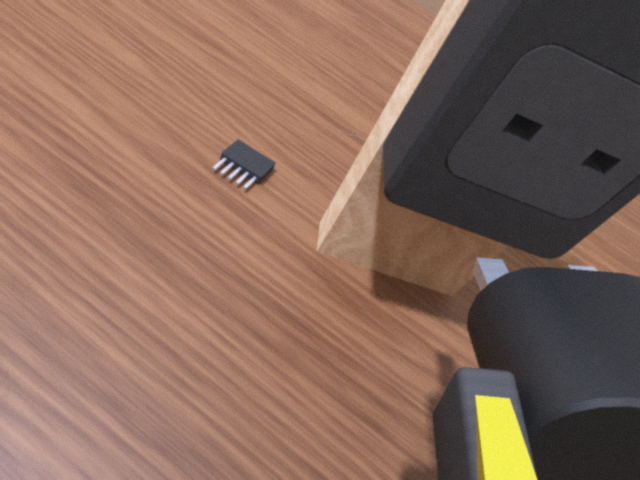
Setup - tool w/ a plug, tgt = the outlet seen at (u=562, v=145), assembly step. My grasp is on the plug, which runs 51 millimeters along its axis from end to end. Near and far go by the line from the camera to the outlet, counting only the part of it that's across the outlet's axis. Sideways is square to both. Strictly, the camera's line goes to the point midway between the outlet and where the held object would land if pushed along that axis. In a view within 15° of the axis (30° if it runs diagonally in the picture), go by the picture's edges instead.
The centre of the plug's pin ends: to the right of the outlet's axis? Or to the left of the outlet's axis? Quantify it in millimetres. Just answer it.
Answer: left, 15.6 mm
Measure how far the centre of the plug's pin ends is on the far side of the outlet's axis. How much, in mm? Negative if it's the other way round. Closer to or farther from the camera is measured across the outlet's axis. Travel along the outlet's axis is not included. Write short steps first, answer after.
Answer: Tip at [531, 267], outlet at [562, 145]
Gap along the axis ≈ 15.0 mm
Pushed straight in, it lands at [518, 225]
Its miss has a component of 59.1 px further from the camera
Scale that way ≈ 2.91 px/mm
Offset = 59.1 / 2.91 = 20.3 mm
=> 20.3
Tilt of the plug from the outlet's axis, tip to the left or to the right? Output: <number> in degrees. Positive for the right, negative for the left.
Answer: -8
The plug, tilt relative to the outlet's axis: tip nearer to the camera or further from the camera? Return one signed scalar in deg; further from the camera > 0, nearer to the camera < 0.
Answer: 12
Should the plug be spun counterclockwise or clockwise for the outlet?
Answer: Clockwise
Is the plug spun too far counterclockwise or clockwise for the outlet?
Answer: Counterclockwise
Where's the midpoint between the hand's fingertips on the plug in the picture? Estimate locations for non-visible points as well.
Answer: [612, 407]
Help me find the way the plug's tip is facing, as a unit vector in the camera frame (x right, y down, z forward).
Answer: [0.07, -0.52, 0.85]
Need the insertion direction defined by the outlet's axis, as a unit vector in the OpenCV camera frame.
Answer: [0.08, -0.72, 0.69]
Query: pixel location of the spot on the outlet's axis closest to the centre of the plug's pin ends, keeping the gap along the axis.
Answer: [583, 187]
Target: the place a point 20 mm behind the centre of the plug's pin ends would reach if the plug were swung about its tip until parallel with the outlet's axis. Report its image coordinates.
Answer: [554, 338]
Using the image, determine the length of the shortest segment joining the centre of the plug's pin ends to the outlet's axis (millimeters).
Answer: 25.6 mm
